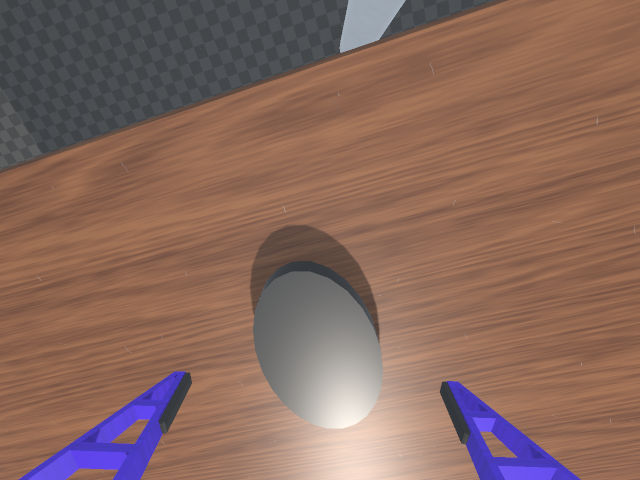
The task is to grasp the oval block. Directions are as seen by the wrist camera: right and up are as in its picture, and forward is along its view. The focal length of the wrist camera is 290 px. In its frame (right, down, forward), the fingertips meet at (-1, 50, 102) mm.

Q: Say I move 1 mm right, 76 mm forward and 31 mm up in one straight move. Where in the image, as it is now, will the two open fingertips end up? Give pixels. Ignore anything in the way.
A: (248, 267) and (391, 272)

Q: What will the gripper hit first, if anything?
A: The table

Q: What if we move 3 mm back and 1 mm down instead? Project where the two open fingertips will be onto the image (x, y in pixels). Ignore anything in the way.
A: (187, 385) and (444, 394)

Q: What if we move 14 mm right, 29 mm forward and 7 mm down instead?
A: (249, 361) and (443, 368)
